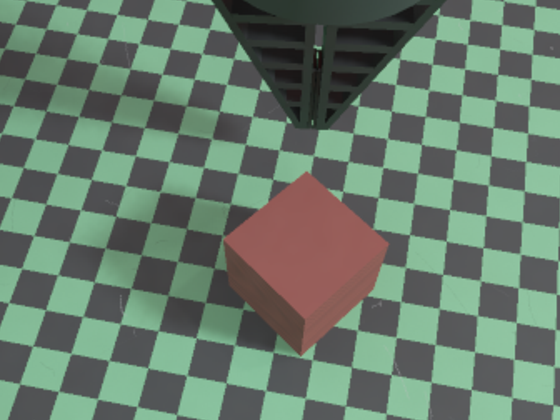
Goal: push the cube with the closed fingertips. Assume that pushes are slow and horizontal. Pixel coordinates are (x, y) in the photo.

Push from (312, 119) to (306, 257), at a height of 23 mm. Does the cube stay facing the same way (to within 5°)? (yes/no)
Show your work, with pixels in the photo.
In the photo, it goes mostly down.
The center of mass is at (303, 266). Projected to the push's height, it's at (304, 258).
The push's line passes through the center of mass.
Pushing down, through the center of mass, slides it with almost no turn.
Answer: yes
